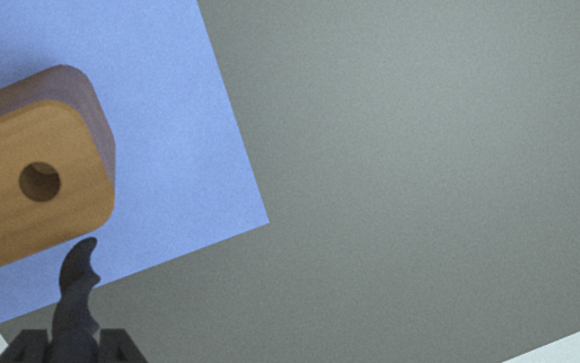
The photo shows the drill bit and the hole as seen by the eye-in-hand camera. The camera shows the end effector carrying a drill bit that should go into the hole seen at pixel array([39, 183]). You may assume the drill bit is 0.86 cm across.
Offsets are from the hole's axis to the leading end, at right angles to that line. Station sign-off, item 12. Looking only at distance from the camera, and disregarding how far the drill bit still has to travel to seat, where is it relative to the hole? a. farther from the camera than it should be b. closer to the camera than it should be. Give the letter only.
a

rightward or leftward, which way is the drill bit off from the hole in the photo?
rightward

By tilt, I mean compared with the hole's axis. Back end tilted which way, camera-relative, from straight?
Toward the camera.
